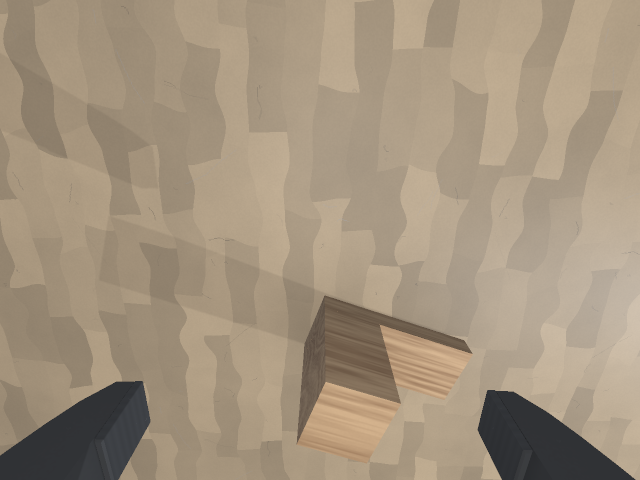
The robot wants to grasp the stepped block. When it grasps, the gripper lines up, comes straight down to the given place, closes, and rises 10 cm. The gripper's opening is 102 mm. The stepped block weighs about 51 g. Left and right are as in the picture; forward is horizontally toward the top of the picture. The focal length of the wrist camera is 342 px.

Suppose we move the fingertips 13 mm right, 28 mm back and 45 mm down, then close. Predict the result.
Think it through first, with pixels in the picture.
Open fingertips: [233, 371] and [456, 376]
Their height above the table: 36 mm
Way in: clear.
The fingers overlap it by 27 mm from their tips.
Width at the pads: 36 mm
Once gripped, the pads press on it about 5° from head-on.
Weight: about 51 g
Center of mass: [362, 364], 11 mm horizontally from the middle of where it's gripped
The pads can hold that.
Answer: It's held firmly, and lifts cleanly.
